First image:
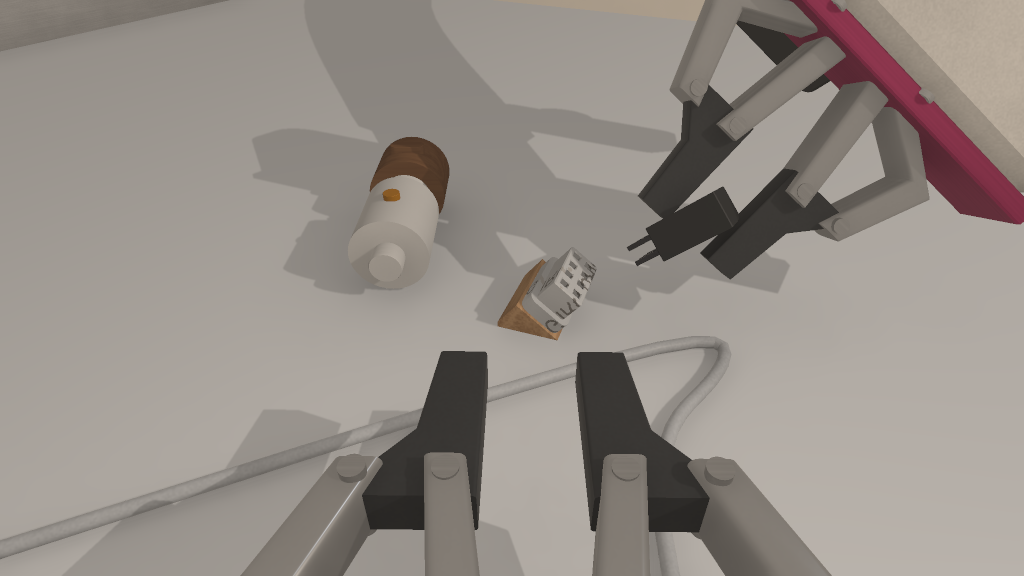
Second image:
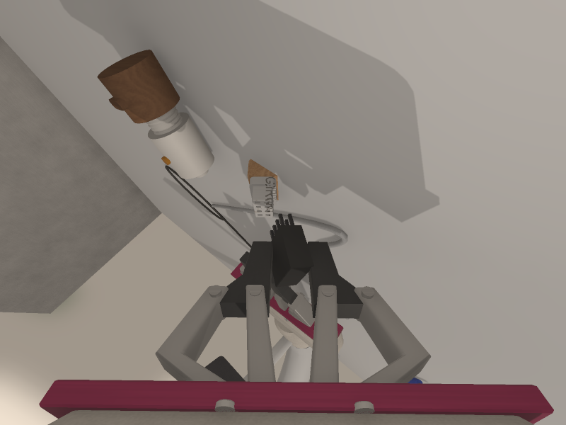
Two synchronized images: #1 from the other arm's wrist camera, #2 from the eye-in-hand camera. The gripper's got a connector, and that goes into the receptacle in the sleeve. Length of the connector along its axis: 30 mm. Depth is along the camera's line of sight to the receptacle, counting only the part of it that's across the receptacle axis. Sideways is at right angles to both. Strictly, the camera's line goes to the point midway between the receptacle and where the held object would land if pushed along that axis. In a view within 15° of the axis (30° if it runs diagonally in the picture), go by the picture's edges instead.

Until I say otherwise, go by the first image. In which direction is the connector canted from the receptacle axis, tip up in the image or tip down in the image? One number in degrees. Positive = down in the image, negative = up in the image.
-11
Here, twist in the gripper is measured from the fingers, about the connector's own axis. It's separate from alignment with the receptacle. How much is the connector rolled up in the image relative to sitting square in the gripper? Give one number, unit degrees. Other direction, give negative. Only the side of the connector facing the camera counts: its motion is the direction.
19
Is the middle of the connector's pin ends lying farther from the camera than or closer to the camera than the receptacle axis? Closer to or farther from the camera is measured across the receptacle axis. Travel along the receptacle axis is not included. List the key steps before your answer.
The first image: tip at [638, 252], receptacle at [577, 274]
The second image: tip at [280, 223], receptacle at [263, 209]
Let g be the gap along the axis, d the offset away from the first image's camera, and s the offset downward in the first image
s ≈ 6.8 mm
In the first image it looks 19.3 mm out along the axis: 0.83 g + 0.56 d - 0.01 s = 19.3
In the second image it looks 6.6 mm out along the axis: 0.88 g - 0.46 d + 0.09 s = 6.6
Solving: g = 14.0 mm, d = 13.8 mm
So: farther
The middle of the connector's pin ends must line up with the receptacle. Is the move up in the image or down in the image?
up
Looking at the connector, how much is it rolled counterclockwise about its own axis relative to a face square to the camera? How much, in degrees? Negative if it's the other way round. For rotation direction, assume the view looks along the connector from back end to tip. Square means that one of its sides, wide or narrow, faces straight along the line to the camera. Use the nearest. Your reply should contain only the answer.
2
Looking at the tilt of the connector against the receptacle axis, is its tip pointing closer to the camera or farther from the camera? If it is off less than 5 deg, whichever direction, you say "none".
closer
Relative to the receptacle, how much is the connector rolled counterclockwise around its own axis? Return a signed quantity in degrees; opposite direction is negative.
-20
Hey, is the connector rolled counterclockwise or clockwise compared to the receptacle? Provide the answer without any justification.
clockwise
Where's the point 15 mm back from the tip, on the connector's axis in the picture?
[681, 229]
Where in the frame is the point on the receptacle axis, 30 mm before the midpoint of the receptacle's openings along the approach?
[645, 217]
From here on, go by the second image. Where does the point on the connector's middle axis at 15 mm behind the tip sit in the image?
[286, 248]
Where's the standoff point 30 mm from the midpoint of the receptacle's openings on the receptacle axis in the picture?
[260, 259]
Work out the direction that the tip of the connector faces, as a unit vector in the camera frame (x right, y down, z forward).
[-0.22, -0.80, 0.55]
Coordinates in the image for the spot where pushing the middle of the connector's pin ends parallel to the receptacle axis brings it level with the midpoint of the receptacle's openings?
[280, 199]
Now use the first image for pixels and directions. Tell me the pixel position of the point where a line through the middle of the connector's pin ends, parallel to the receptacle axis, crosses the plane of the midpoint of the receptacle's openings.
[609, 275]
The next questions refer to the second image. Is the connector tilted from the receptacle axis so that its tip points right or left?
left
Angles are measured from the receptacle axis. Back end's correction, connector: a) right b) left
b
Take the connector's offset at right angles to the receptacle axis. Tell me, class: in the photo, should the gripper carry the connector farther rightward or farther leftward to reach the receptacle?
It should carry it farther leftward.
